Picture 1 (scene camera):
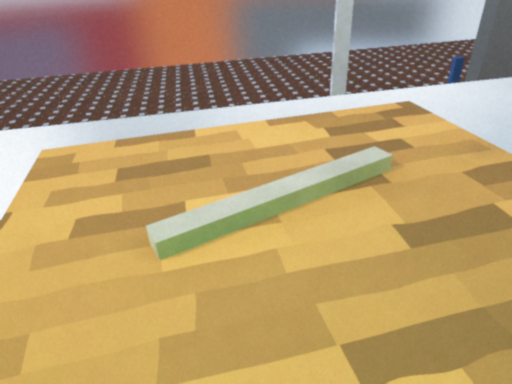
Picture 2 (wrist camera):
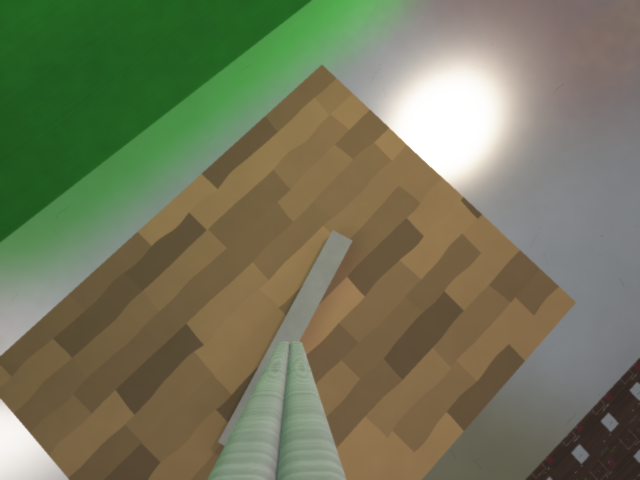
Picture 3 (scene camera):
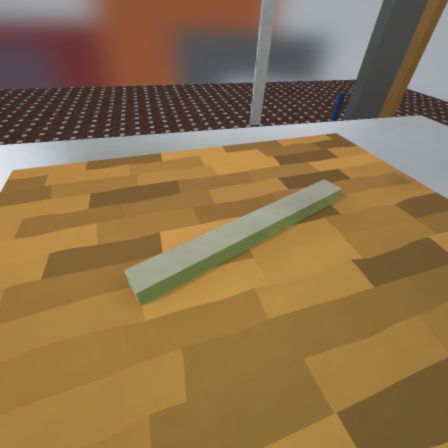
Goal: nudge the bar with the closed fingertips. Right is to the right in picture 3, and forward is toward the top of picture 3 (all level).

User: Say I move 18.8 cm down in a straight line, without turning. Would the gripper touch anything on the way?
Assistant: Yes.
